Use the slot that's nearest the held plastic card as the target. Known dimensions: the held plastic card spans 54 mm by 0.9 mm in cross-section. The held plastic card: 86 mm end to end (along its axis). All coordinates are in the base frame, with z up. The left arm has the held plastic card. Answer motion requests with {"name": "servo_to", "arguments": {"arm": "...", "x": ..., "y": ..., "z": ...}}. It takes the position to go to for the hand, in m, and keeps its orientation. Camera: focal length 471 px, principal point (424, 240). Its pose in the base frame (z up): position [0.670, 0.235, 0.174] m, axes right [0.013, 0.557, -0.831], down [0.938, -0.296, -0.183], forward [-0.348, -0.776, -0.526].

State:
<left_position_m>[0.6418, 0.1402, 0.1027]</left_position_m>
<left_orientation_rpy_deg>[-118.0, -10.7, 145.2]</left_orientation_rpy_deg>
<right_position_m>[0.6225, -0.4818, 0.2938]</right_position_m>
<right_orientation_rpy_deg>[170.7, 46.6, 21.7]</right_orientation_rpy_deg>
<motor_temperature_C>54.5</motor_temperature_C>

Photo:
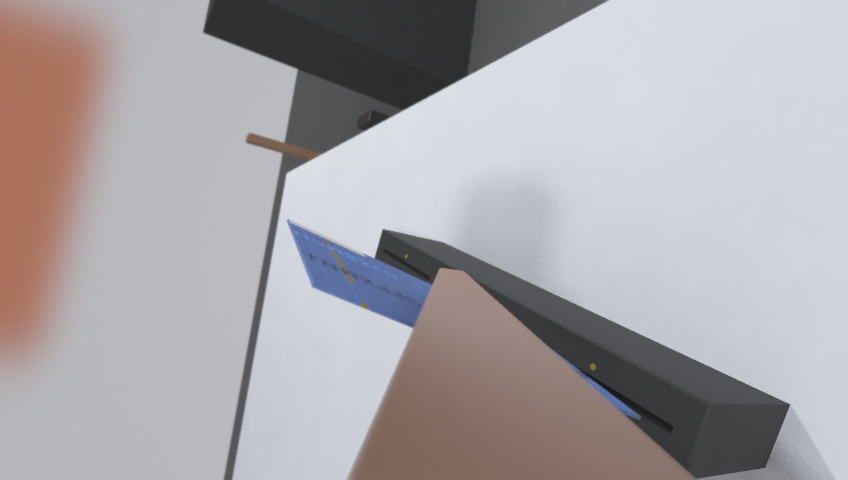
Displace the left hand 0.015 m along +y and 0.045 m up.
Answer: {"name": "servo_to", "arguments": {"arm": "left", "x": 0.6418, "y": 0.1552, "z": 0.1477}}
